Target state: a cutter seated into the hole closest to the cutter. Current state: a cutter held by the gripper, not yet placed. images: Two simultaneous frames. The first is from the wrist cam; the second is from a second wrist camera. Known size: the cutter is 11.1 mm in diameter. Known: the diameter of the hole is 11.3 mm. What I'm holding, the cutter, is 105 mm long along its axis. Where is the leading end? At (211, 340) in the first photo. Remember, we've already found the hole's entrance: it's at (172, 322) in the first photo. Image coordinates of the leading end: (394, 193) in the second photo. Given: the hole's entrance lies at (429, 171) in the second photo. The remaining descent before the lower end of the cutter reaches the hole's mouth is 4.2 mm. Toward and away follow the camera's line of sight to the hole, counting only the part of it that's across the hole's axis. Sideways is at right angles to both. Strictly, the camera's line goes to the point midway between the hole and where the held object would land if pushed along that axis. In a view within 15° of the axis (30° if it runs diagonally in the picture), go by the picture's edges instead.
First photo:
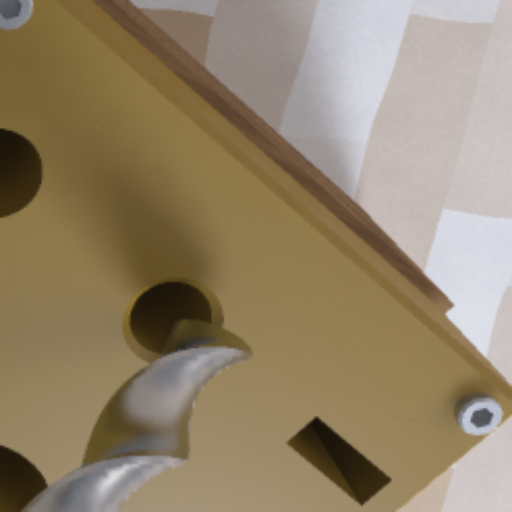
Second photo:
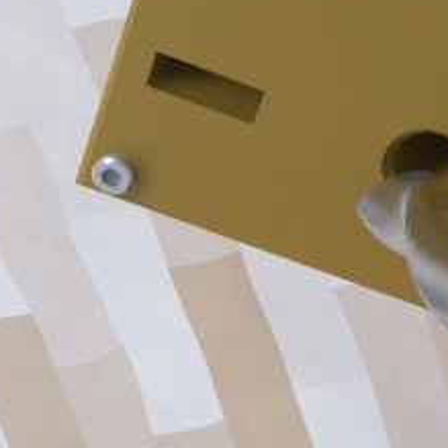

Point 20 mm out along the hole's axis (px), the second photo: (395, 257)
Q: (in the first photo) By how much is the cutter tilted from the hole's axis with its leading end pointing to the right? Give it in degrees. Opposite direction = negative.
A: 28
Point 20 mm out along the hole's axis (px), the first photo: (213, 402)
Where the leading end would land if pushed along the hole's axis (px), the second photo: (401, 176)
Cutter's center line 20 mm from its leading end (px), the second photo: (440, 247)
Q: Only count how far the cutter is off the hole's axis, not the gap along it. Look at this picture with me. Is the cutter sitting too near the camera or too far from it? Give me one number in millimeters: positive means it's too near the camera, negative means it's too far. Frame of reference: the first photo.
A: -2 mm
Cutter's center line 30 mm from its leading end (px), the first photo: (132, 450)
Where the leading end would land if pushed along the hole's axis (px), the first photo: (202, 325)
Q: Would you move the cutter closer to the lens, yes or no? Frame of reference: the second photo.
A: Yes
